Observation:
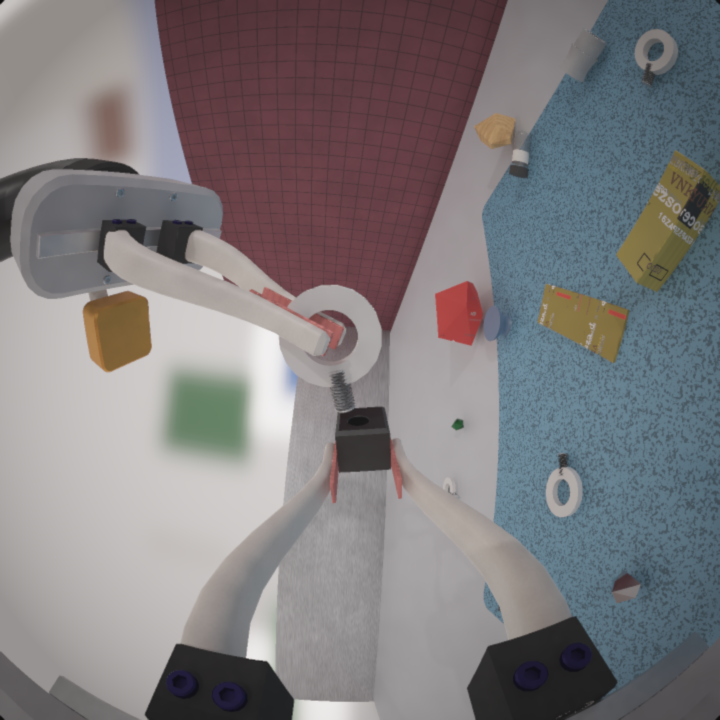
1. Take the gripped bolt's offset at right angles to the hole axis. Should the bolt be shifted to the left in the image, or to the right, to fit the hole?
It should be shifted to the right.
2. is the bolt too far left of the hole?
yes
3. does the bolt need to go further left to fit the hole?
no
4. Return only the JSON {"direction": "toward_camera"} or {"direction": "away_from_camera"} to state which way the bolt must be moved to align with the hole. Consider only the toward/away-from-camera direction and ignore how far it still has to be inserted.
{"direction": "away_from_camera"}
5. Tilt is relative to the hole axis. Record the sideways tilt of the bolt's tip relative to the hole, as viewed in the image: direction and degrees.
Right, 7°
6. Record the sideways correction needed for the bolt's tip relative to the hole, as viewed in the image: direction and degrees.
Left, 7°
